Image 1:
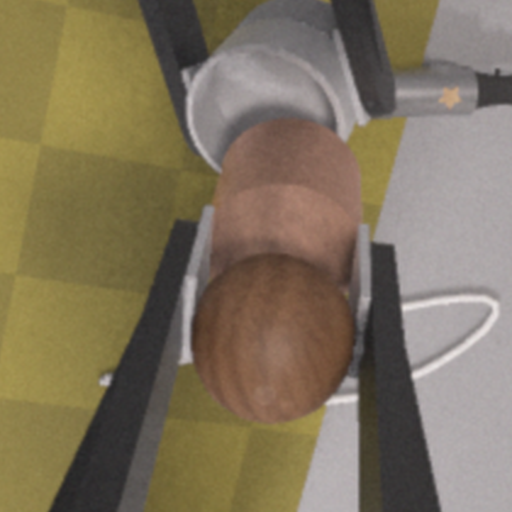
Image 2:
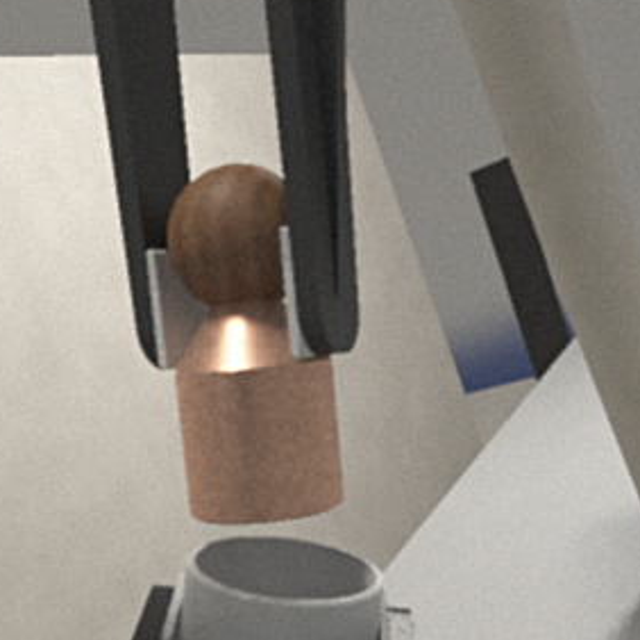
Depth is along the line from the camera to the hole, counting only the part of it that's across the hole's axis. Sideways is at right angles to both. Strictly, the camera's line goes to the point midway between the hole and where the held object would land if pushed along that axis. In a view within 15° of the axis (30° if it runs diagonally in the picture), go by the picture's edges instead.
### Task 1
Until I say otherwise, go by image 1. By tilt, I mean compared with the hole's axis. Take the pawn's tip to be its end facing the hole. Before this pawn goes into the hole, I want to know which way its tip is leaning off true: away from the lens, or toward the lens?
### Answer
Away from the lens
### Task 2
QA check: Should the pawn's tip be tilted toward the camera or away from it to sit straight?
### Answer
The tip should be tilted 6° toward the camera.
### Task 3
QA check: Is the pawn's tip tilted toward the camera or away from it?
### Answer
The tip is tilted 6° away from the camera.
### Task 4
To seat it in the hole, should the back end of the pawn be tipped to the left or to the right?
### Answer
left
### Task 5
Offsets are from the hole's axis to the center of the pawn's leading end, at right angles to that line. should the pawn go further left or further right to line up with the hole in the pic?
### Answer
further left
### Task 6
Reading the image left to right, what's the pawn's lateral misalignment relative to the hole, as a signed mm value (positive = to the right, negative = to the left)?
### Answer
+9.5 mm
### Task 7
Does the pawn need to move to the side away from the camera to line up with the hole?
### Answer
No
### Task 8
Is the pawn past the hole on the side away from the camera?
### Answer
Yes
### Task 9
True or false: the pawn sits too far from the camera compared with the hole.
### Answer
True
